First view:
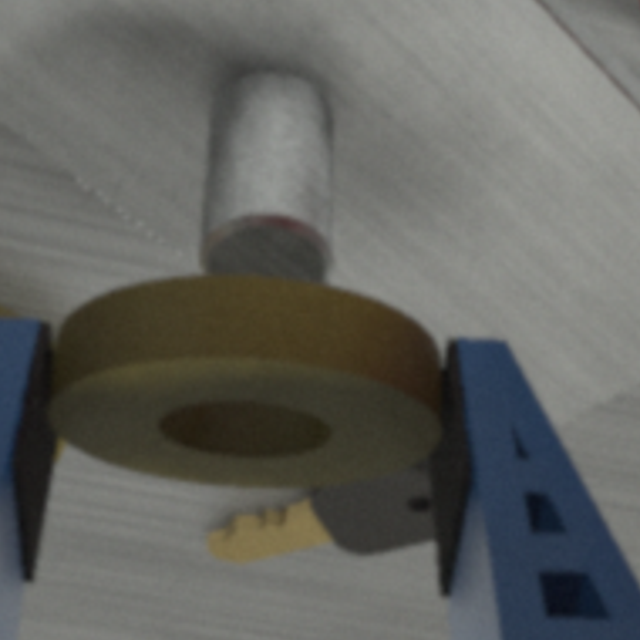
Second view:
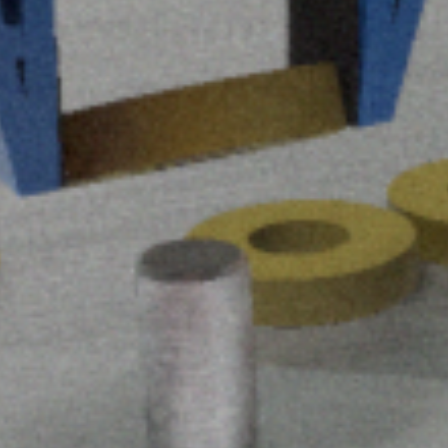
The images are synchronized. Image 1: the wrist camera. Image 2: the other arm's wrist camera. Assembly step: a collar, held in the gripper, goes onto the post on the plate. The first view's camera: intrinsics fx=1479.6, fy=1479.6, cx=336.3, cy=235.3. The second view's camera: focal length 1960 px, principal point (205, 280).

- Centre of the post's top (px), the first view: (266, 269)
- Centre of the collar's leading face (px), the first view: (249, 353)
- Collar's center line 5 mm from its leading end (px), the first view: (246, 404)
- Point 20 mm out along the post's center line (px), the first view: (260, 430)
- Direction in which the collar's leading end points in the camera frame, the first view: [0.03, -0.89, 0.45]
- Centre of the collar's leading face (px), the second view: (194, 161)
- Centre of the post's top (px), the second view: (190, 255)
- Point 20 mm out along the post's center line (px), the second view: (178, 86)
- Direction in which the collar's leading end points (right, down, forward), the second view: [0.20, 0.98, 0.04]
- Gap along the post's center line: 11.0 mm
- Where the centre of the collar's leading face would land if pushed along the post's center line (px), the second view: (200, 253)
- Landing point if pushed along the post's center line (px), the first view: (253, 268)

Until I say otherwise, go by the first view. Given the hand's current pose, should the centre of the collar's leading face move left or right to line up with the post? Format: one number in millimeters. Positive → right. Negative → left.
1.3

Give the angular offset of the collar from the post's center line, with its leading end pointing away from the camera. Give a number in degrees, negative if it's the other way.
-19.9

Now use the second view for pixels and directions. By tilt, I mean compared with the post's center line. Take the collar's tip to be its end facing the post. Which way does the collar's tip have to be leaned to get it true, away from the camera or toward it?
Away

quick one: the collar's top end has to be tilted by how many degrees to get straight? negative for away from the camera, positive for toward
+18.6°
